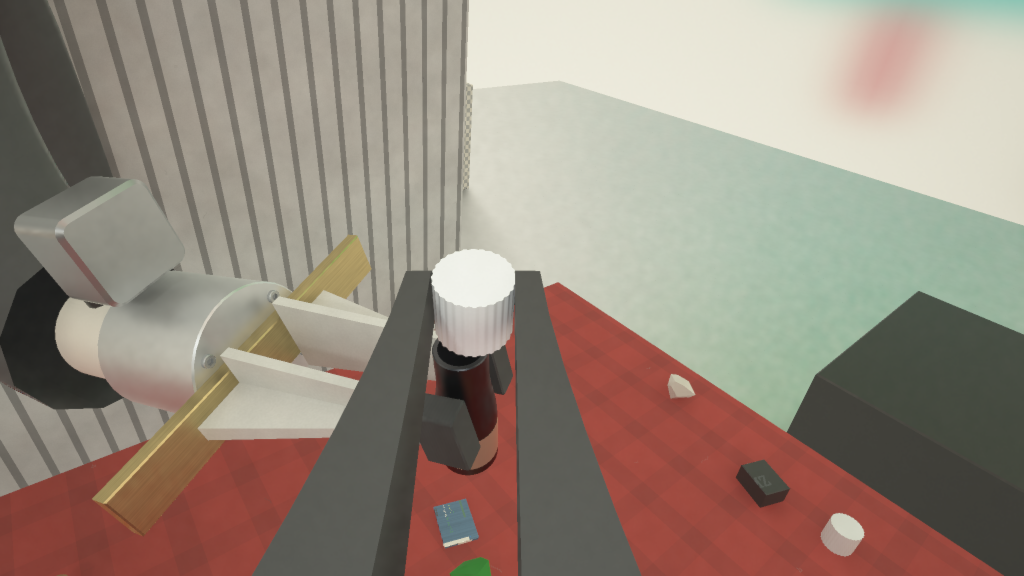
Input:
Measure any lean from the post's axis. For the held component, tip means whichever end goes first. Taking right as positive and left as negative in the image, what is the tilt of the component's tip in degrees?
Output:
-2.2°

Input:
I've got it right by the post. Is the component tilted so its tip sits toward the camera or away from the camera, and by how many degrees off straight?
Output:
Tip away from the camera, 2.3°

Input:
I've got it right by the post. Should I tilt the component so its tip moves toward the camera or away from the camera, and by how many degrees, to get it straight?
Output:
Tip toward the camera, 2.3°

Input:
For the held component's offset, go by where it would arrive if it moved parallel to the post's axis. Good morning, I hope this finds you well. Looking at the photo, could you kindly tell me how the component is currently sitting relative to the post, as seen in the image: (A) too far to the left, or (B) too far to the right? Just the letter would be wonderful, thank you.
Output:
B

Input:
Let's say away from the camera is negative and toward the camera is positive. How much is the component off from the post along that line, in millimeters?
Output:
+1.9 mm

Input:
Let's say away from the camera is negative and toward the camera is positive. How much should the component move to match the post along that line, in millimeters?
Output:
-1.9 mm
